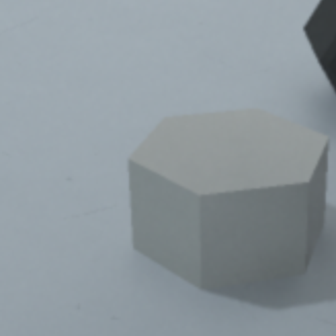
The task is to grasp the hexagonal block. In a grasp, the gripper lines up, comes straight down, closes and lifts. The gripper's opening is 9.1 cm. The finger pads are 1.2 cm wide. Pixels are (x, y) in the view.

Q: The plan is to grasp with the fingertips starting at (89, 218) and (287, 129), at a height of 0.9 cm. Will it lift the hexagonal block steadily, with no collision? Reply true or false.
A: false
